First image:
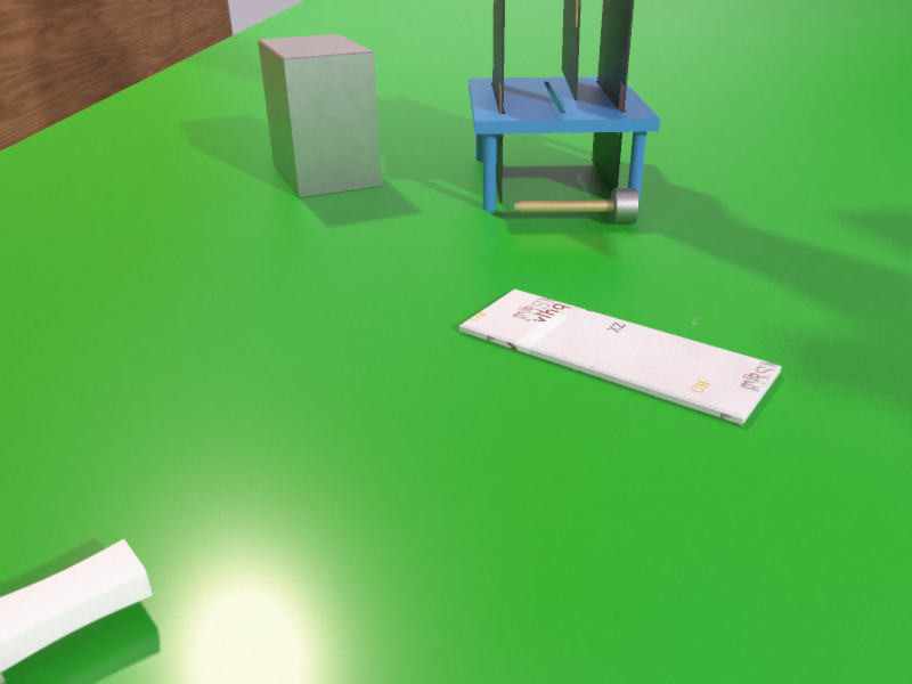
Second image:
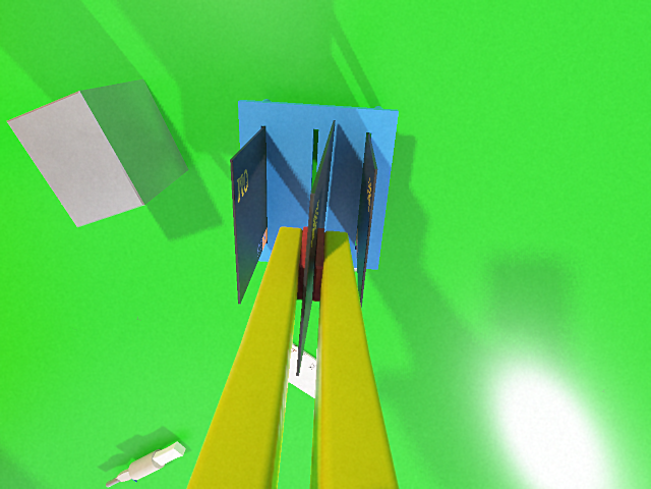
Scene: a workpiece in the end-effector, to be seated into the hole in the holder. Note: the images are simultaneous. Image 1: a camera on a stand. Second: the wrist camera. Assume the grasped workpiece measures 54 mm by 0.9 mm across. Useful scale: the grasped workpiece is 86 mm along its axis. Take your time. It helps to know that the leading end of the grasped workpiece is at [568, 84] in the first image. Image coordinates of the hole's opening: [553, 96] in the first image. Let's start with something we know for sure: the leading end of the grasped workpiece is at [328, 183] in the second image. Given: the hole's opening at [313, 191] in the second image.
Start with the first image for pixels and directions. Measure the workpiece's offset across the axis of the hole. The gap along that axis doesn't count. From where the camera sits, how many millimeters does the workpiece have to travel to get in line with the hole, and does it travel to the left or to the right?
6 mm, to the left

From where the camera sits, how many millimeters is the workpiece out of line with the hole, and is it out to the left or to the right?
6 mm, to the right

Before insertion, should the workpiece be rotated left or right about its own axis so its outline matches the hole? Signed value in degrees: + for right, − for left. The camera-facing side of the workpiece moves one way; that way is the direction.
2

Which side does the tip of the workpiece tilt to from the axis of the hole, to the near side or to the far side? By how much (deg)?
Far side, 1°

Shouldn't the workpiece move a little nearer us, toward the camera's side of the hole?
Yes

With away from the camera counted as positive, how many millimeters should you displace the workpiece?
-6 mm
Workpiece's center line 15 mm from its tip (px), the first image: [570, 44]
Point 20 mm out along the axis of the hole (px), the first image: [556, 42]
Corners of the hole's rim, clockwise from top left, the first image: [543, 81], [548, 81], [566, 113], [559, 113]
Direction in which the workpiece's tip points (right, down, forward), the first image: [0.03, 0.86, 0.50]
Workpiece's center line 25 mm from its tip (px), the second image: [323, 204]
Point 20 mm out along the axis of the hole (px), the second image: [309, 208]
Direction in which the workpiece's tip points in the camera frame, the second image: [0.07, -0.46, 0.89]
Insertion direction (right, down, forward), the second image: [0.05, -0.45, 0.89]
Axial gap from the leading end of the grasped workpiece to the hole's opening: 0.003 m
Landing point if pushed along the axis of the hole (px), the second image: [328, 181]
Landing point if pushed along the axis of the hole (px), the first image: [568, 93]

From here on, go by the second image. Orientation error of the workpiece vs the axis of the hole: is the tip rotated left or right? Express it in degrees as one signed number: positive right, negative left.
1

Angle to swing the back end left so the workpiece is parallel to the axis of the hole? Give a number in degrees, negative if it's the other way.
-1
